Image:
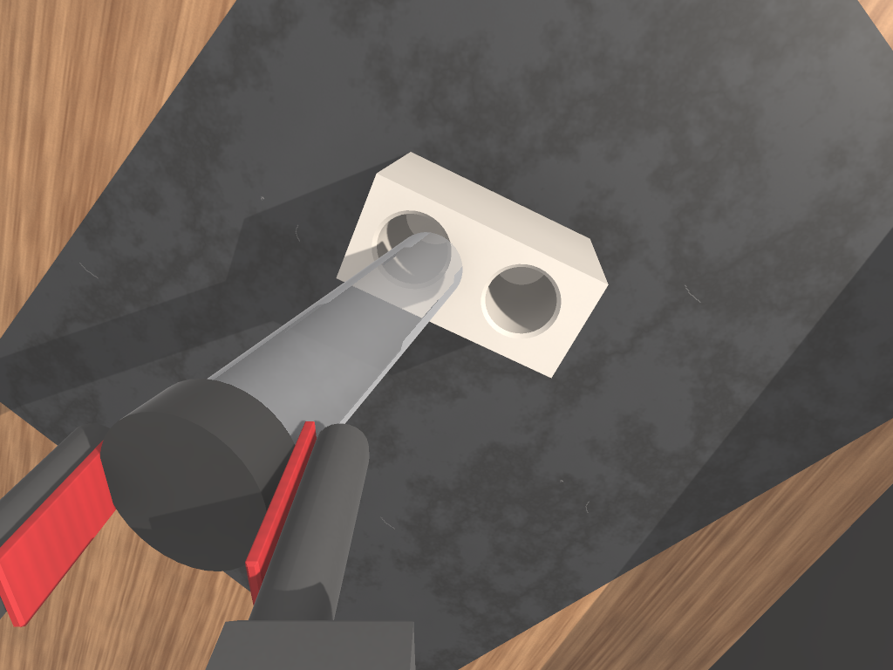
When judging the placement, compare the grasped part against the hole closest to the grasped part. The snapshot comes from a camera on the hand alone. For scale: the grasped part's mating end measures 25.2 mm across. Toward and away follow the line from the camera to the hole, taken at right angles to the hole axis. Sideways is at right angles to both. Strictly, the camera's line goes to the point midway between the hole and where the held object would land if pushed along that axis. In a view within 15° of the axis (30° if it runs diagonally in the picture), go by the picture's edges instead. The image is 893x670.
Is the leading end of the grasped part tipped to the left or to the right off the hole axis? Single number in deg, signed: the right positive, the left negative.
8

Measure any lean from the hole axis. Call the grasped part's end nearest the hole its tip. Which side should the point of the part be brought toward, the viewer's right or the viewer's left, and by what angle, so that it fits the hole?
The viewer's left, 8°
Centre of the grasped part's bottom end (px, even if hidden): [429, 266]
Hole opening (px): [411, 250]
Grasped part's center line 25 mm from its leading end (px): [406, 287]
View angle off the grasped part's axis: 24°
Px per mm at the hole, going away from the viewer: 2.6
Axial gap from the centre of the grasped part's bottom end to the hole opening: 3.0 mm
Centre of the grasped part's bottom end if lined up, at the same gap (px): [409, 253]
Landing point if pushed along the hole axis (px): [430, 263]
